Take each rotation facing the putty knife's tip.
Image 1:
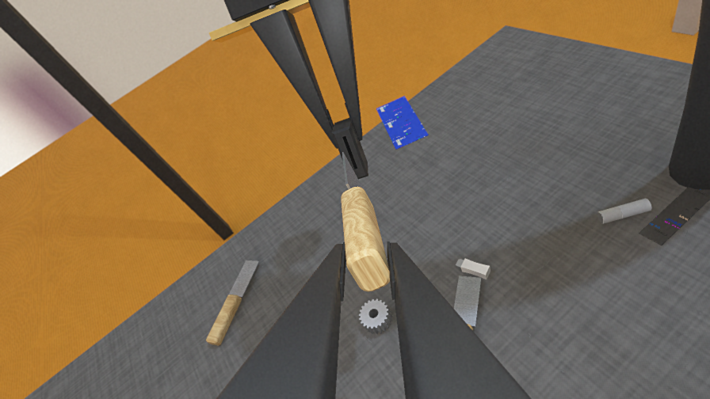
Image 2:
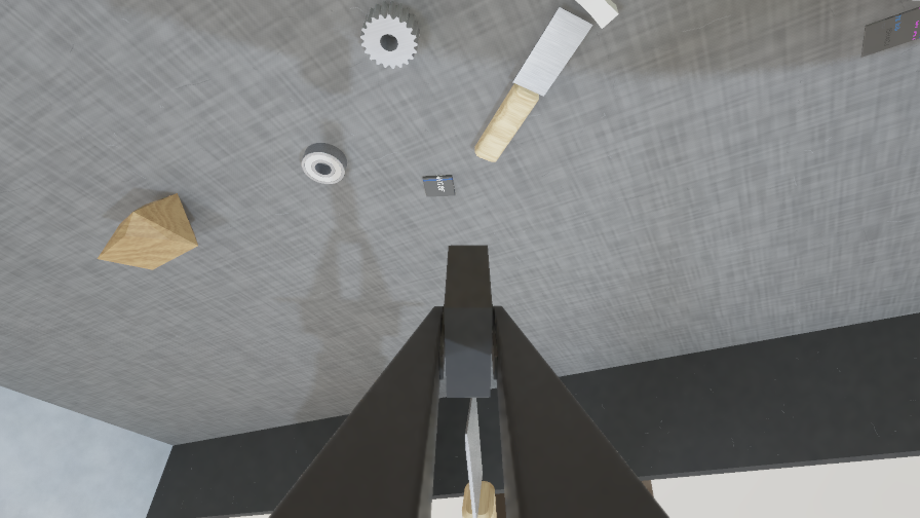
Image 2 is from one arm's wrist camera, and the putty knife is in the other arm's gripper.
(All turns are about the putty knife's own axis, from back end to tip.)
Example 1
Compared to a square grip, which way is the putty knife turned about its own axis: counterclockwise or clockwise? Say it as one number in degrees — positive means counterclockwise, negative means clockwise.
-25.0
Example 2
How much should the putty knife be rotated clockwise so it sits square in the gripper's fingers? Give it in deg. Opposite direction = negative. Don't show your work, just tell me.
-25.0
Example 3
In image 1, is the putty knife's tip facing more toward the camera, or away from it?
Away
